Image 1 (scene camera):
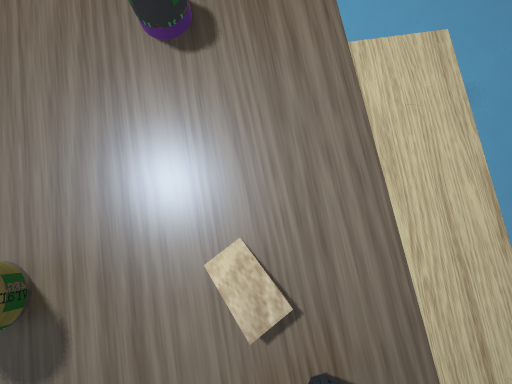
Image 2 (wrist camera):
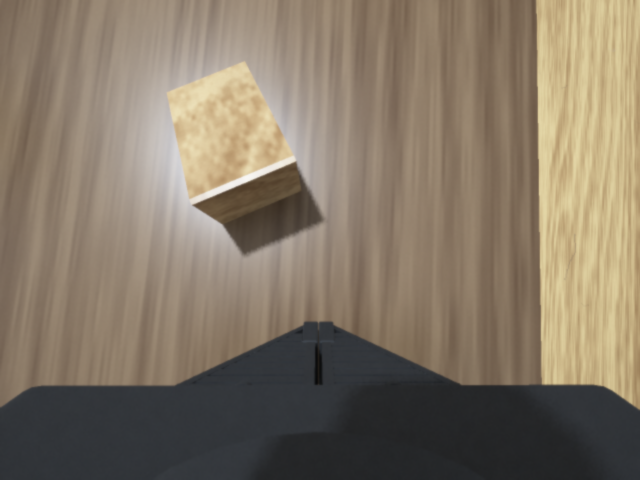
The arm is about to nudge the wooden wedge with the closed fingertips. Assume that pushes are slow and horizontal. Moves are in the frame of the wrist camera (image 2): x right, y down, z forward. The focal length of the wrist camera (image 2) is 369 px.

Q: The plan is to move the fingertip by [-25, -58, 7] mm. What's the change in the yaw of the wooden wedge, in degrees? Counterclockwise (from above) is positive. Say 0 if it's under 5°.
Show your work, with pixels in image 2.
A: The push goes from [318, 341] to [254, 190].
In image 2, it goes mostly up.
The center of mass is at [235, 149]. Projected to the push's height, it's at [237, 153].
The push's line passes through the center of mass.
Pushing up, through the center of mass, slides it with almost no turn.
Answer: 0

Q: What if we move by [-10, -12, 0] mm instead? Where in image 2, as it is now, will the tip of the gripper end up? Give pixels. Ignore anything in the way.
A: [292, 308]
